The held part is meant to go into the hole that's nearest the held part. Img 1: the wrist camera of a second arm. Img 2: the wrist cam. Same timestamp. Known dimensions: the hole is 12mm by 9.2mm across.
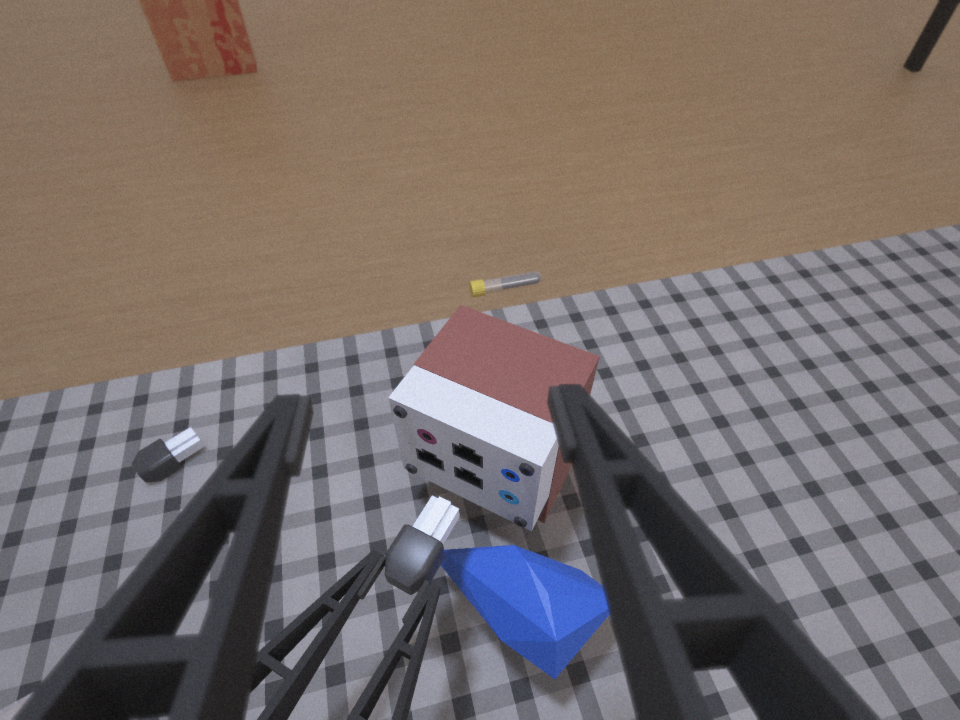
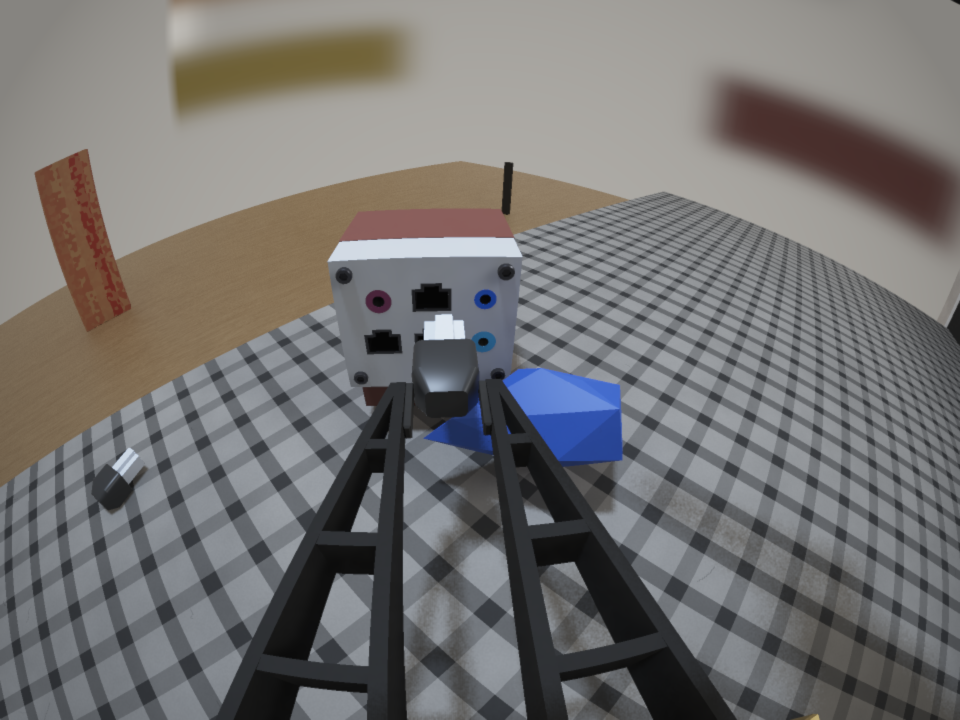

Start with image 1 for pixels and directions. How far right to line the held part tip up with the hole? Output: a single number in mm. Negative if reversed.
-3
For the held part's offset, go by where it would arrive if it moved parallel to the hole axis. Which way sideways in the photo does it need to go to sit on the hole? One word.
left
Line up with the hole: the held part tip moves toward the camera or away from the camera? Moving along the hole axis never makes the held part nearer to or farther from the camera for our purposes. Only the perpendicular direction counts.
away
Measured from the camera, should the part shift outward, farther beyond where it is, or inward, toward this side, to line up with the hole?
Outward
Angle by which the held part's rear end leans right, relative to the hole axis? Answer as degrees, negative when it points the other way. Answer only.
0
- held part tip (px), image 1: (446, 505)
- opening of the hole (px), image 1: (467, 455)
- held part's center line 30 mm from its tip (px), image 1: (402, 577)
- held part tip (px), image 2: (444, 329)
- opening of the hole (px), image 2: (431, 300)
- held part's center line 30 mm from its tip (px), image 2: (446, 396)
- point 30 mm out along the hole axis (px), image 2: (430, 348)
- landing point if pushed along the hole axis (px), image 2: (443, 292)
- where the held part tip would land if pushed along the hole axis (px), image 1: (476, 455)
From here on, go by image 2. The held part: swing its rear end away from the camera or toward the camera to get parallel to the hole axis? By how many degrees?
0 deg
